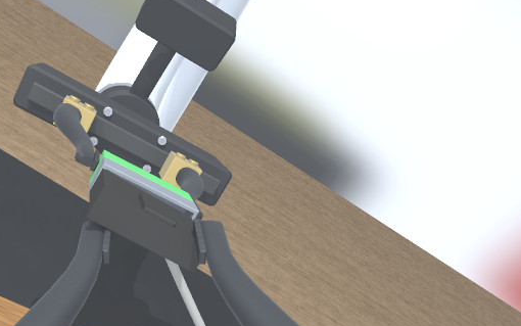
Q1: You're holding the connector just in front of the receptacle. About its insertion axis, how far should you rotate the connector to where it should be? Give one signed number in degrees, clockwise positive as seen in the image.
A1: -2.6°
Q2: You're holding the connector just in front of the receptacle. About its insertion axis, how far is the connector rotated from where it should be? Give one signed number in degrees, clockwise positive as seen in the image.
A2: +2.6°
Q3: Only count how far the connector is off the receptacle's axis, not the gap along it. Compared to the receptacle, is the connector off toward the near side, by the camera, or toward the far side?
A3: Toward the near side, 1.7 mm.
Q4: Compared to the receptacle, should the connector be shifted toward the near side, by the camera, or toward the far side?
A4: Toward the far side, 1.7 mm.
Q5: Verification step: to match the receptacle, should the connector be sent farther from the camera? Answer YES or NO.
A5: YES
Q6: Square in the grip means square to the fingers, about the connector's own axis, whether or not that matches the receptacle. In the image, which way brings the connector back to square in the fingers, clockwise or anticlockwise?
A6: anticlockwise
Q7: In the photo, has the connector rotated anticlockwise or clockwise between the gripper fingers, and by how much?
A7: It has rotated 30.7° clockwise between the fingers.
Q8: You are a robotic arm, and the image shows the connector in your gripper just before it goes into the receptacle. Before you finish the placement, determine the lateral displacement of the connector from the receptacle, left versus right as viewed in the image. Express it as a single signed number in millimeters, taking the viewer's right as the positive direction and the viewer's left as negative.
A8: -1.2 mm
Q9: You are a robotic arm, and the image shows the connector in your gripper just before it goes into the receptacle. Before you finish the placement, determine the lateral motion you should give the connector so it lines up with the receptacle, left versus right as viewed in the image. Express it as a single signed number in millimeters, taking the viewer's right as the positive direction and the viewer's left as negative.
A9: +1.2 mm
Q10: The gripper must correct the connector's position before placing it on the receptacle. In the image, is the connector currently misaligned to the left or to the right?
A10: To the left
